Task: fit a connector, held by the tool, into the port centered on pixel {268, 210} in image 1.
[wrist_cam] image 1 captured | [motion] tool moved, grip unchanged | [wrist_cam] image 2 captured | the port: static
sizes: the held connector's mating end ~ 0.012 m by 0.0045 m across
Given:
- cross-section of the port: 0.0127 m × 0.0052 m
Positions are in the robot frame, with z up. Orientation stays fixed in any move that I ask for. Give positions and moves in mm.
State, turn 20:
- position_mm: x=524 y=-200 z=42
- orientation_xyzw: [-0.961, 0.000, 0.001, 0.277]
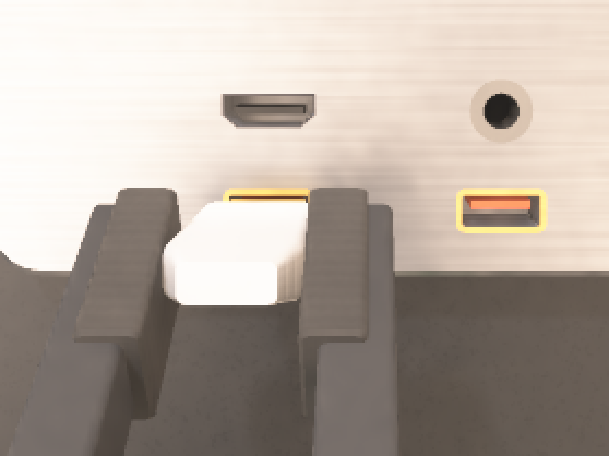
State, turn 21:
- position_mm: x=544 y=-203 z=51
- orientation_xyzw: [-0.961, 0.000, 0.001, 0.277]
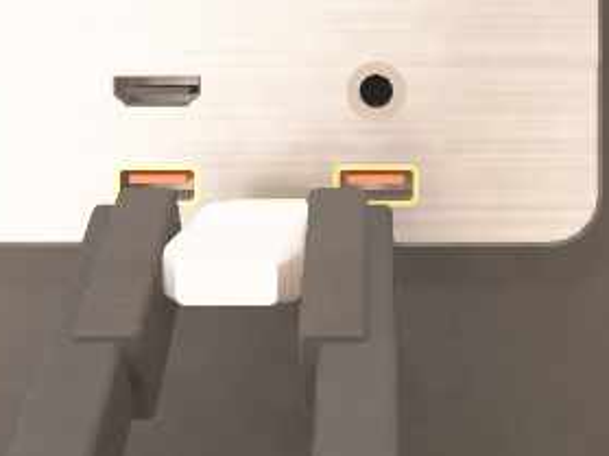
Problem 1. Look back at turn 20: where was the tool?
x=524 y=-200 z=42

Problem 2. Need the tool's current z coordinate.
51 mm
